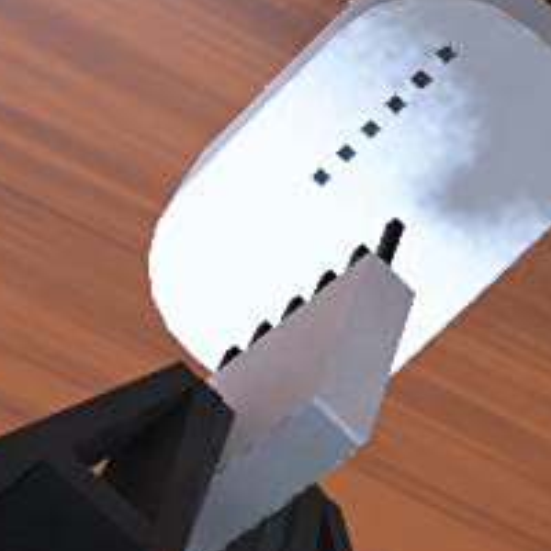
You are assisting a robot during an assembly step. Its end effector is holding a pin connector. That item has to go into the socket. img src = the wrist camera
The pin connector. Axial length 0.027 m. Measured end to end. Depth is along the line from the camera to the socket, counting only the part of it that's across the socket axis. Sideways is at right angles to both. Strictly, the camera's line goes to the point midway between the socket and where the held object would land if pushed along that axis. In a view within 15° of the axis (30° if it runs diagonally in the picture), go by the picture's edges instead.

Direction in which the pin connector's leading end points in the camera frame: [0.07, -0.34, 0.94]
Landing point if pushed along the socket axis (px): (376, 127)

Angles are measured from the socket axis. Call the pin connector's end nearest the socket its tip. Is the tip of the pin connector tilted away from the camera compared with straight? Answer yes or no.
no

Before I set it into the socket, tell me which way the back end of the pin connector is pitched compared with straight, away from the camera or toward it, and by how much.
Away from the camera by 2.0°

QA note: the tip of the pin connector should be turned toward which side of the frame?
Left

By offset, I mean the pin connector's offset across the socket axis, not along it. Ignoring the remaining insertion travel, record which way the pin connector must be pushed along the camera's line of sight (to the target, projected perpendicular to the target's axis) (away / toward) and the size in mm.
Toward, 1.2 mm

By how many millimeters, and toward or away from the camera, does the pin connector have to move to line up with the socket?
1.2 mm toward the camera.
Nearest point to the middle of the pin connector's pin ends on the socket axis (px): (322, 278)

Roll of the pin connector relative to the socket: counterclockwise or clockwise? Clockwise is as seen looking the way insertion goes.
Clockwise

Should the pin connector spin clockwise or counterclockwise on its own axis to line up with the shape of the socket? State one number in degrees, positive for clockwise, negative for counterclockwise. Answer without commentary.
-4.5

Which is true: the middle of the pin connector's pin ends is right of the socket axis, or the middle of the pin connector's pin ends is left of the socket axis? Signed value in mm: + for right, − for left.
-0.3
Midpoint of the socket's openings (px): (383, 117)
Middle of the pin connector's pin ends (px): (314, 289)
